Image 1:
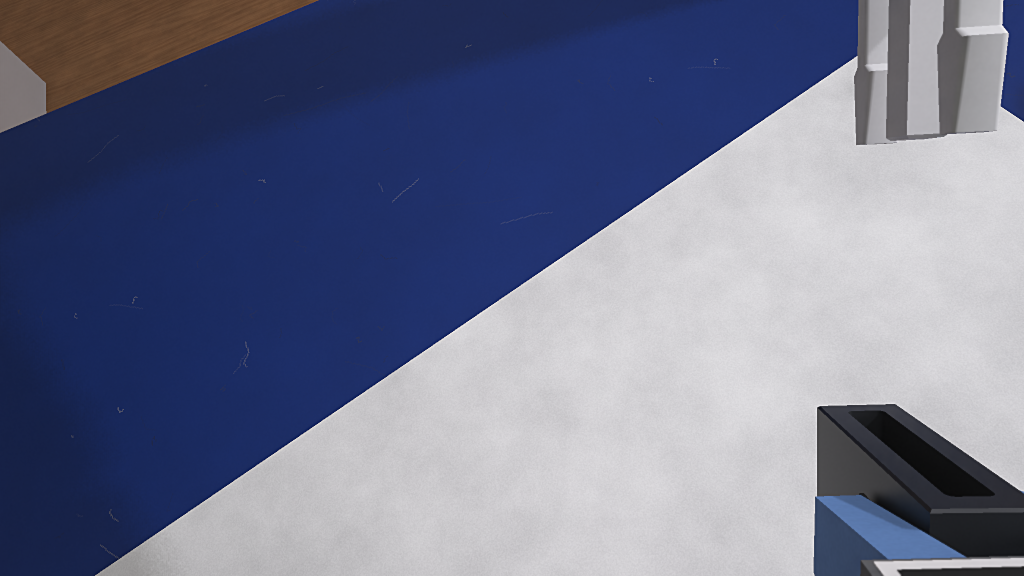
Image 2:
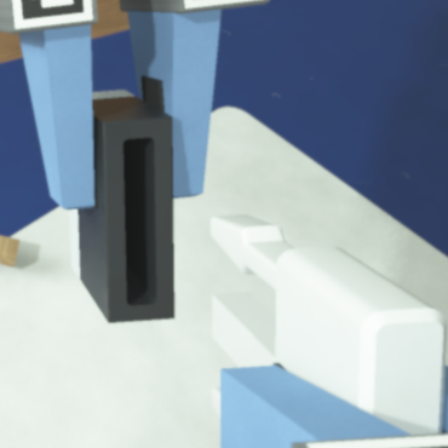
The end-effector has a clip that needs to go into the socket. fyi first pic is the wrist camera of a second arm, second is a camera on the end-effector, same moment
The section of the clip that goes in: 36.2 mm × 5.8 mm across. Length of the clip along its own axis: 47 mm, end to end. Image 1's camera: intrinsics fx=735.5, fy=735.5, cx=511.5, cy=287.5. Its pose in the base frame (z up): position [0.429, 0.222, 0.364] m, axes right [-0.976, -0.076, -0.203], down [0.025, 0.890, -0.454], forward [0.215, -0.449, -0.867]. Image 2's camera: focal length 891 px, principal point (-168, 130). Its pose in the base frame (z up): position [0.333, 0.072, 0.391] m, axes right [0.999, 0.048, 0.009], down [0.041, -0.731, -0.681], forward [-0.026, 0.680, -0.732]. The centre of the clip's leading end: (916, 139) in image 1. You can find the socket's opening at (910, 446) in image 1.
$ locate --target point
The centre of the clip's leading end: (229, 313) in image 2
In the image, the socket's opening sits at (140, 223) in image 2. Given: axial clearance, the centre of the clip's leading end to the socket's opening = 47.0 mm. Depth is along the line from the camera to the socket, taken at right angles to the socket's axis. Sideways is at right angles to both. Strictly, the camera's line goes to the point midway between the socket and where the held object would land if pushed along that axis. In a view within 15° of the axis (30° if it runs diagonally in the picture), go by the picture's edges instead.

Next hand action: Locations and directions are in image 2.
It's lined up and straight, so push it straight in.
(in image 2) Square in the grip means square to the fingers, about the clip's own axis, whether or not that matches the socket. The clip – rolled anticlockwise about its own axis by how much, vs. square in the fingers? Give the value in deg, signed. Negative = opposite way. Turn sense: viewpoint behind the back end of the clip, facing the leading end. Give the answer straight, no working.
0
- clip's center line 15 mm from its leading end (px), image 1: (919, 32)
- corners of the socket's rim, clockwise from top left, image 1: (846, 411), (883, 410), (998, 496), (947, 496)
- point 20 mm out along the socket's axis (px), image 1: (912, 320)
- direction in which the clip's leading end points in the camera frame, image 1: [0.05, 0.99, 0.14]
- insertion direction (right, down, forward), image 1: [0.05, 0.99, 0.14]
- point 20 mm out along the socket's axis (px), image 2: (172, 255)
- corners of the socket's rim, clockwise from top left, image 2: (122, 139), (154, 136), (156, 304), (126, 306)
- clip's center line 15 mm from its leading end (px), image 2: (271, 355)
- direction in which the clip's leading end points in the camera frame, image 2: [0.04, -0.20, 0.98]
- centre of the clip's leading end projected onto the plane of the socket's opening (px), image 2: (140, 223)
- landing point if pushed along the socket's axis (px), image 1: (910, 446)
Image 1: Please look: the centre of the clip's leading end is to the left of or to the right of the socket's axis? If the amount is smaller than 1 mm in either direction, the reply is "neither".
neither
